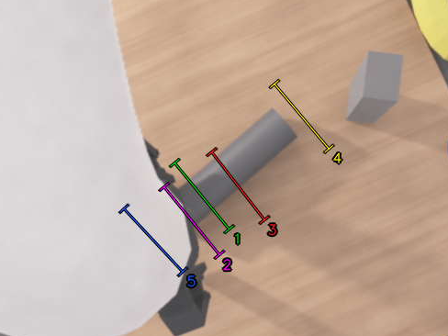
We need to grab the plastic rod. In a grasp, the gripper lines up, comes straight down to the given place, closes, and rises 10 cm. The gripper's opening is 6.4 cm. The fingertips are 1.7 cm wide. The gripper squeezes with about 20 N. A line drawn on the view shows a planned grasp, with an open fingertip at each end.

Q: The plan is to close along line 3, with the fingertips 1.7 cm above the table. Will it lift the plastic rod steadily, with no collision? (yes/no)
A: yes
